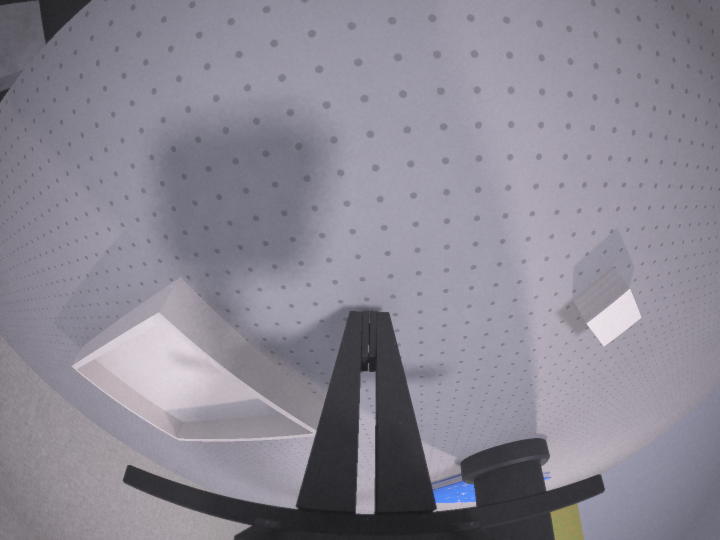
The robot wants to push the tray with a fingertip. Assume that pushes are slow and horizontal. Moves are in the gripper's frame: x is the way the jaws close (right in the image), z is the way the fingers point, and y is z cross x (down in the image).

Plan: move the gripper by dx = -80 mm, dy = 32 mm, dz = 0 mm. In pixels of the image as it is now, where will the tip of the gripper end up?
(197, 354)

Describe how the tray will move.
It slides, and turns counterclockwise by about 10° (seen from above).
